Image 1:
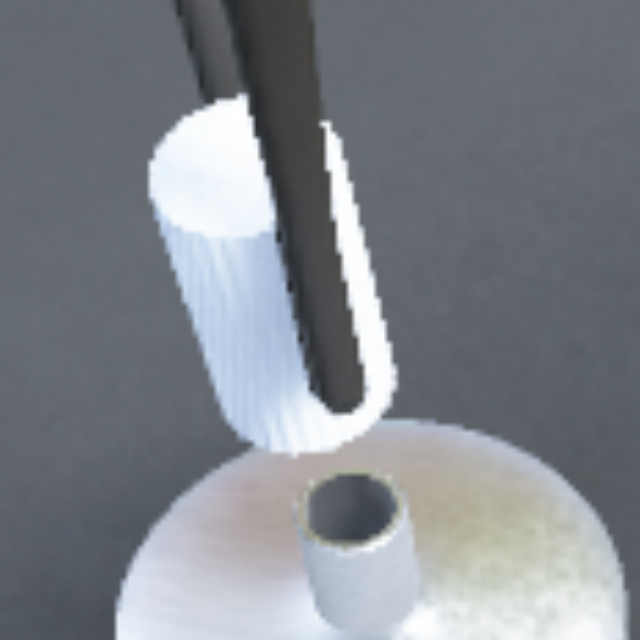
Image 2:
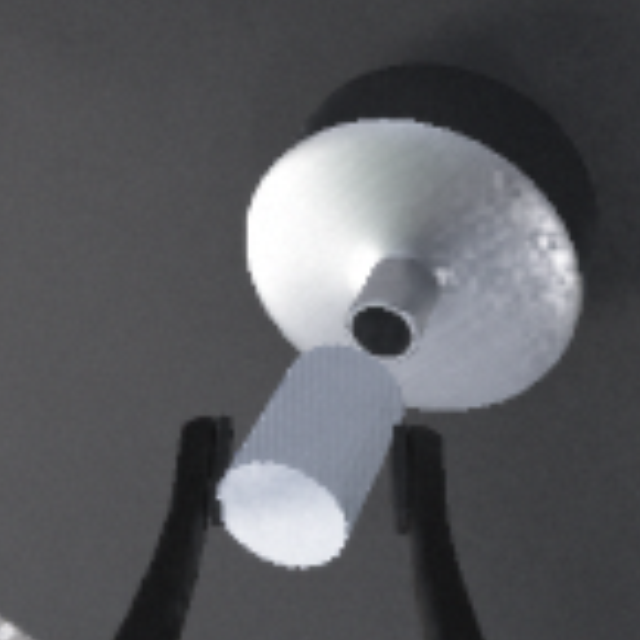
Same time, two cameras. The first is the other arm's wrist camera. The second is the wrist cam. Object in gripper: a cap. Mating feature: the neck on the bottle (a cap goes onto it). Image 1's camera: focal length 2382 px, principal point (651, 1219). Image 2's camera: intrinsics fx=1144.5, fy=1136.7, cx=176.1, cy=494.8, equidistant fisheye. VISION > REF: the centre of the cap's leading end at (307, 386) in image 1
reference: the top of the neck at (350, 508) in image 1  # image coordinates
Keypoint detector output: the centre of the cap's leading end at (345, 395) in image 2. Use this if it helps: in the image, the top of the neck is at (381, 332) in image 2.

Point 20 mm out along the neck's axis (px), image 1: (324, 376)
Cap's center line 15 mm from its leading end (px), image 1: (276, 277)
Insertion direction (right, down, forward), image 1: [0.02, 0.44, 0.90]
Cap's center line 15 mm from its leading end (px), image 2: (313, 454)
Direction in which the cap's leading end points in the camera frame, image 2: [0.41, -0.63, 0.66]
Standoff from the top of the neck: 19.6 mm
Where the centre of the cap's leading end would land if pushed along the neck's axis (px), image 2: (380, 322)
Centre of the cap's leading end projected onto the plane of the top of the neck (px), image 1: (333, 515)

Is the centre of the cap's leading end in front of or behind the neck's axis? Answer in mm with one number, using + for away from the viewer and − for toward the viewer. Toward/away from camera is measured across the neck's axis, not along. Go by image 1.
-0.5

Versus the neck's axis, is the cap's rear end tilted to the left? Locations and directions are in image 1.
Yes

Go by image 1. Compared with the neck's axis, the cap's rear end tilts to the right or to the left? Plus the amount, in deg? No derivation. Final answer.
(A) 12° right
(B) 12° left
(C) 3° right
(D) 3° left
D

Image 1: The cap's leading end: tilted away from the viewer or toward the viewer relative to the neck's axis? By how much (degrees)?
1° away
